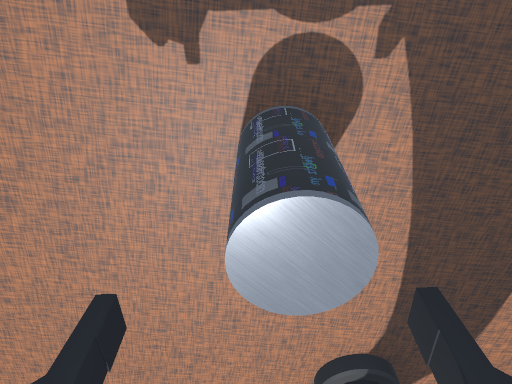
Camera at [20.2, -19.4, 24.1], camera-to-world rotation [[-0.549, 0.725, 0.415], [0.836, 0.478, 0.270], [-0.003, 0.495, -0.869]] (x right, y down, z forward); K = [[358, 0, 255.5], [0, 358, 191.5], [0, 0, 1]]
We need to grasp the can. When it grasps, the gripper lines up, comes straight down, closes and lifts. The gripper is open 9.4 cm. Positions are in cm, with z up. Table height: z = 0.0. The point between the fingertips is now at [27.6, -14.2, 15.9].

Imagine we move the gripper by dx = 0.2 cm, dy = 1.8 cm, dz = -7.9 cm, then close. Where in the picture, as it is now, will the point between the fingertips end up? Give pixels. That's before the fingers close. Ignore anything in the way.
[289, 208]

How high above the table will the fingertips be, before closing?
8.0 cm

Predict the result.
It's held firmly, and lifts cleanly.

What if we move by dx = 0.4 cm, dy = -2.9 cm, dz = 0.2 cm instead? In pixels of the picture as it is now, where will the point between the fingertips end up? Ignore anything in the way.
[178, 284]

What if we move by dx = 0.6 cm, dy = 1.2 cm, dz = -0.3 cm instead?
[284, 324]

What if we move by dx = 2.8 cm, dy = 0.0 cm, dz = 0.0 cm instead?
[221, 354]
